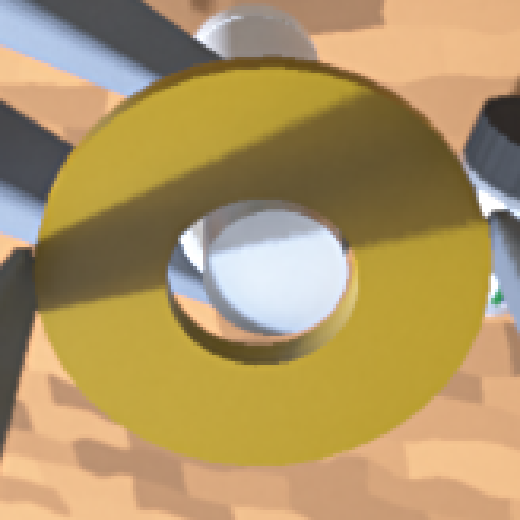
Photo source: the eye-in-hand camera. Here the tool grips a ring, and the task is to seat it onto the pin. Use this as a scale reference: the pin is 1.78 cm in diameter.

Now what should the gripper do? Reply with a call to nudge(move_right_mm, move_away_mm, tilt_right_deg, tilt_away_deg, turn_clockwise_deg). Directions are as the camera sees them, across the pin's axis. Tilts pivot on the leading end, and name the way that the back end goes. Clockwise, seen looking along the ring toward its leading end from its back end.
nudge(1.6, 1.6, 0, 0, 0)
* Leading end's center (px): [260, 266]
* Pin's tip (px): [274, 275]
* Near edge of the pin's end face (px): [268, 211]
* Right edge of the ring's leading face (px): [483, 245]
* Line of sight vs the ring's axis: 30.0 degrees
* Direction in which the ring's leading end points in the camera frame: [0.01, -0.41, 0.91]
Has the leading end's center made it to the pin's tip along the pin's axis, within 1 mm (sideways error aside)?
Yes
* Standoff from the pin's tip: 0 mm
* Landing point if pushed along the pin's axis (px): [260, 265]
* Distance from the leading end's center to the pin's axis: 2 mm
